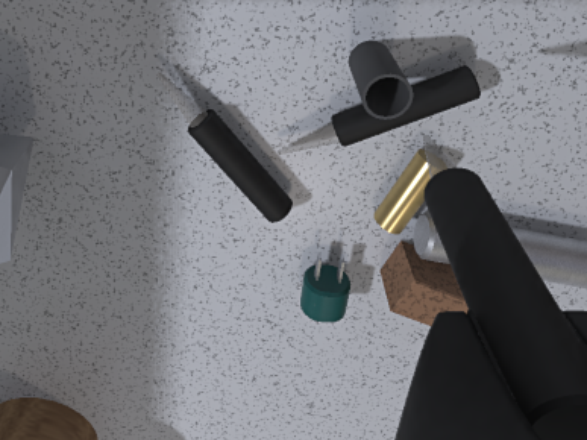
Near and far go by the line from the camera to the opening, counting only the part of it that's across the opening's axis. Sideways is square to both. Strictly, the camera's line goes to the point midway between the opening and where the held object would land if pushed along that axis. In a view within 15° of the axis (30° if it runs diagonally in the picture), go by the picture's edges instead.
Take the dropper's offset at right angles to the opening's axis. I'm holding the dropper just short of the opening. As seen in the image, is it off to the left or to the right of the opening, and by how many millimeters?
To the right, 5.7 mm
